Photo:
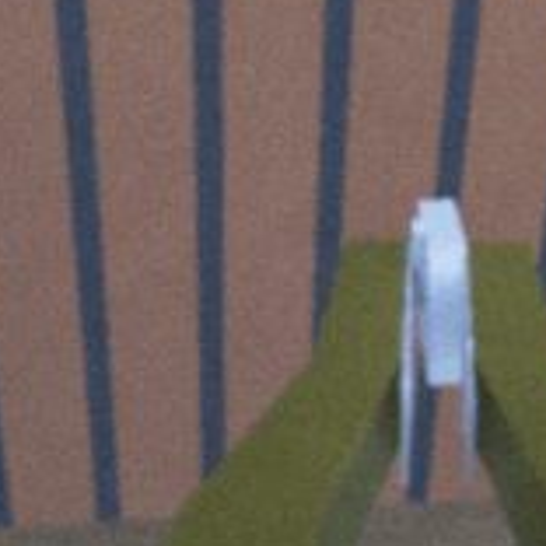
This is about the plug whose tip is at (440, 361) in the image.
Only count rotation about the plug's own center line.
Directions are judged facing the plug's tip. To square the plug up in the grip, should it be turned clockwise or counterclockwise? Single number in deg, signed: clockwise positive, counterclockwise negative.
-7
